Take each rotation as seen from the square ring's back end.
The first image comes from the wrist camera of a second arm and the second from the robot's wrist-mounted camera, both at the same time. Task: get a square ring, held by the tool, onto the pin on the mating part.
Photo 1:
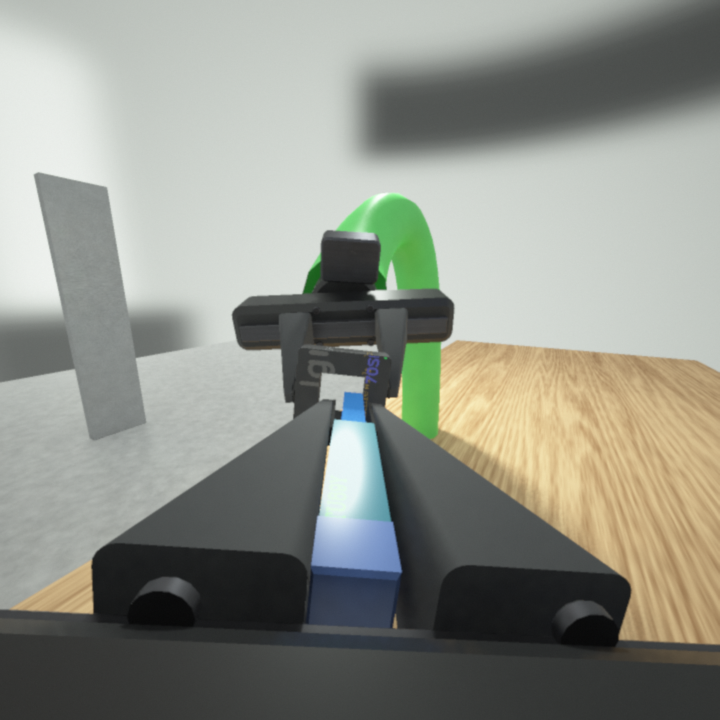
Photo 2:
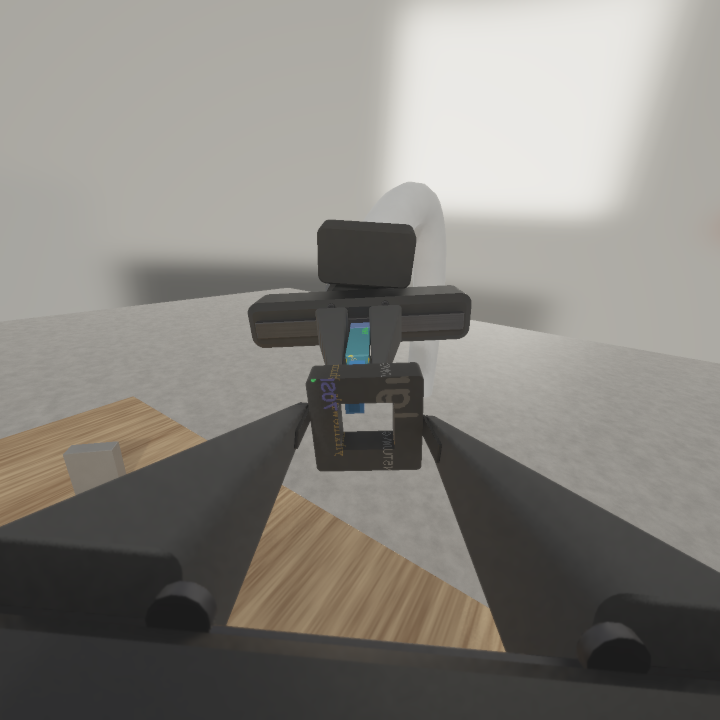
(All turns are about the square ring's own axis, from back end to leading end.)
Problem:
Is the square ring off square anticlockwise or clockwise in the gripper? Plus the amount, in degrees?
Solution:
9° anticlockwise
